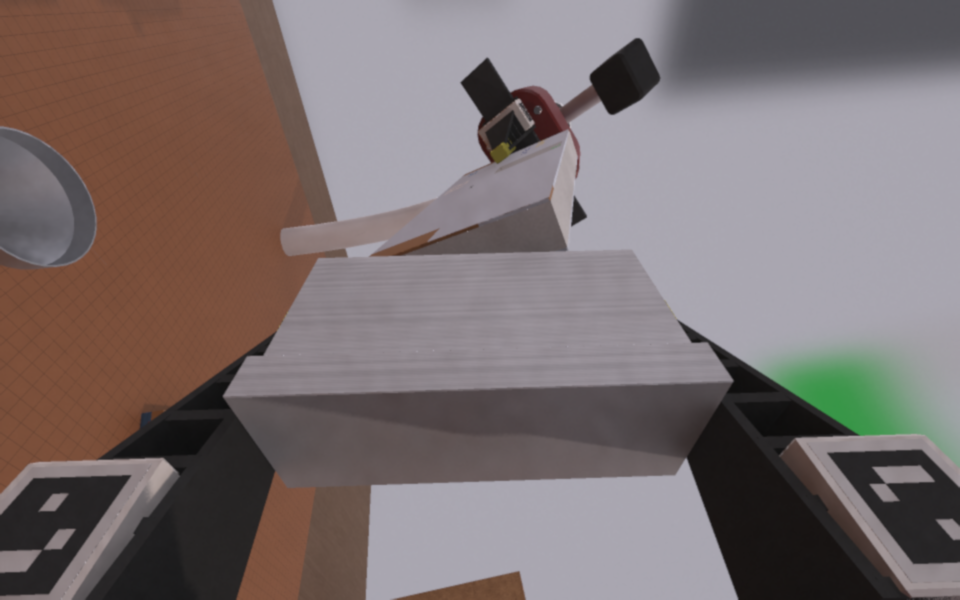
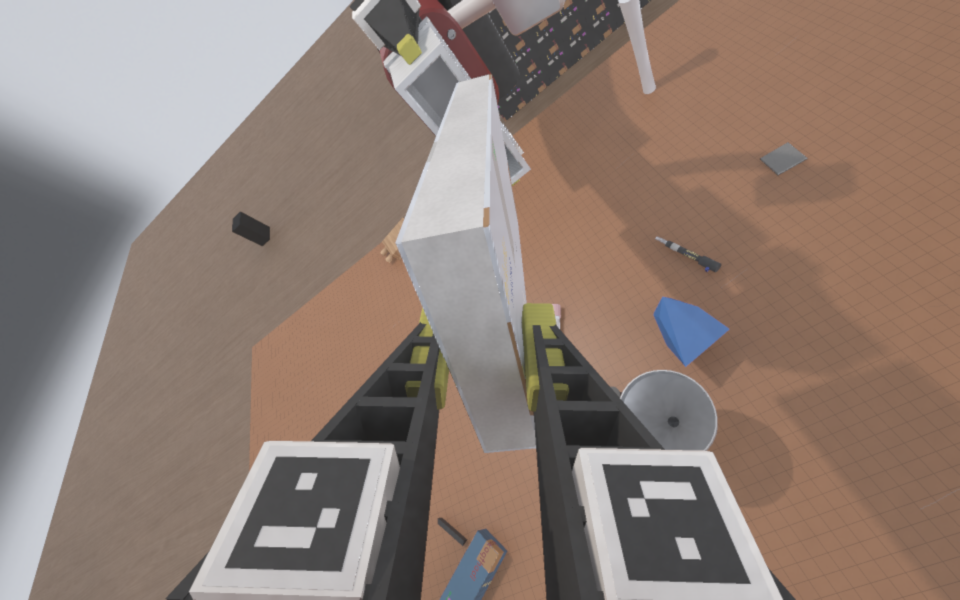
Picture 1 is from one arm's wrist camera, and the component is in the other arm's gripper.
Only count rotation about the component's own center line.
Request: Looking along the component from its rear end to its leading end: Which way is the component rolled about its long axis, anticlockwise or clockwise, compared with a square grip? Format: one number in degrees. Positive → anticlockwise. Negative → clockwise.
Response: +13

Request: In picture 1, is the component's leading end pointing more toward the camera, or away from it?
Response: toward

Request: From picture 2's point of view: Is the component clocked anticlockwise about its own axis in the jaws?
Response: yes

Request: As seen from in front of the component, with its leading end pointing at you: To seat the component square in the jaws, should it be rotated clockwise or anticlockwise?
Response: anticlockwise

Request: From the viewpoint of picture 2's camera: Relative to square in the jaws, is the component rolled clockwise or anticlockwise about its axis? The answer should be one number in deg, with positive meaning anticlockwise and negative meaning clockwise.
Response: +13
